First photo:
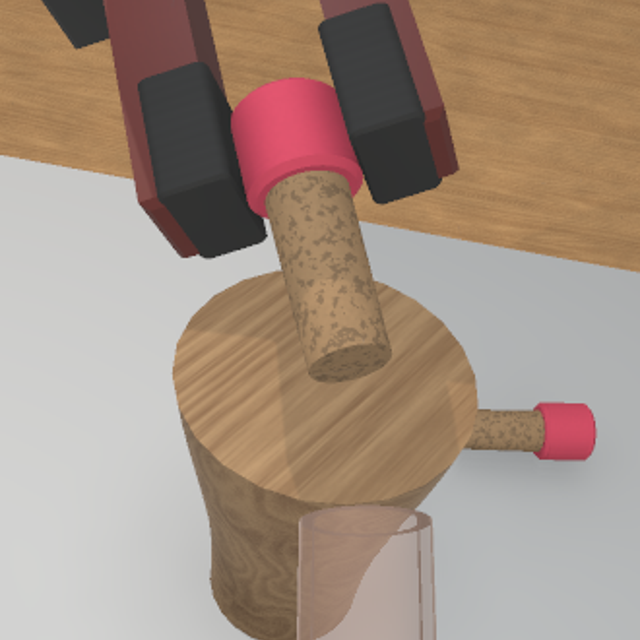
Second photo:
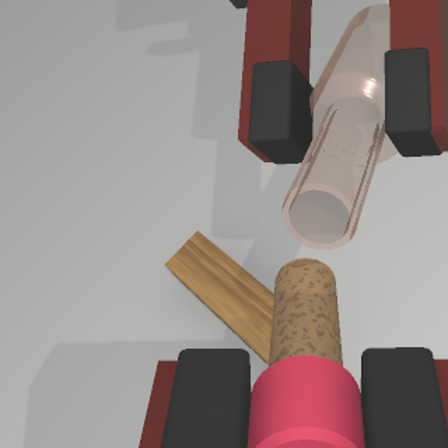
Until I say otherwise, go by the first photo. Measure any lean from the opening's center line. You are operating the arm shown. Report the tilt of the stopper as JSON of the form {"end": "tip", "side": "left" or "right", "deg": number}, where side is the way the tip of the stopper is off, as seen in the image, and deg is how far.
{"end": "tip", "side": "right", "deg": 13}
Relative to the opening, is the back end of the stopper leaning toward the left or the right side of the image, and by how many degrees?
Toward the left side, 13 degrees
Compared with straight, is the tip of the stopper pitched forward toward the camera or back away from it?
The tip is pitched forward toward the camera.
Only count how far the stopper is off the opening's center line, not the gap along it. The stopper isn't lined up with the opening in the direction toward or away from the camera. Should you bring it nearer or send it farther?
Nearer
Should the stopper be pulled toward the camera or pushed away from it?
pulled
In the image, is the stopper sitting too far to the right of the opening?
No
